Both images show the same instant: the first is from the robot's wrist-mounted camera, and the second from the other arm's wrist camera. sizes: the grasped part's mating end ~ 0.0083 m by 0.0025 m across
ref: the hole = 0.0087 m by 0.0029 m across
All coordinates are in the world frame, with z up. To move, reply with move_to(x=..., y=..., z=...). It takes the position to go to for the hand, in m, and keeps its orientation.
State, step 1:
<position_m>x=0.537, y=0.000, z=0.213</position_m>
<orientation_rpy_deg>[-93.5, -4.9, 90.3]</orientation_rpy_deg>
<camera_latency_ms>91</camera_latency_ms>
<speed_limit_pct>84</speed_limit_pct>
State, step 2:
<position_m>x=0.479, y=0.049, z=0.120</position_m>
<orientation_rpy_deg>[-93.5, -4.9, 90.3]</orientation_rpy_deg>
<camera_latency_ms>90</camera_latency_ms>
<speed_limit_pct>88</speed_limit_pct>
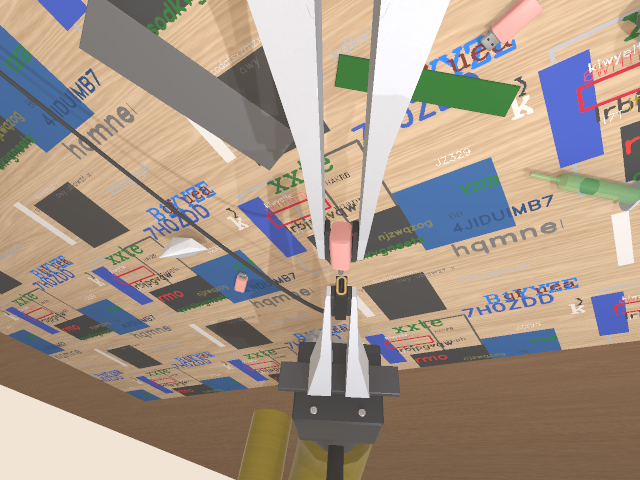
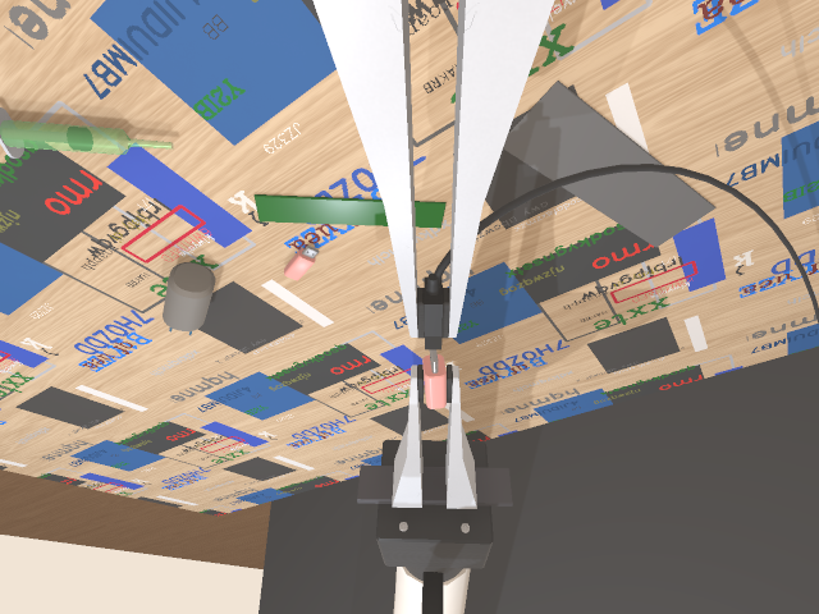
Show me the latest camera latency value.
90 ms
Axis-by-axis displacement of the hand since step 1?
x=-0.058, y=0.049, z=-0.093
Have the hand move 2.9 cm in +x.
move_to(x=0.508, y=0.049, z=0.120)
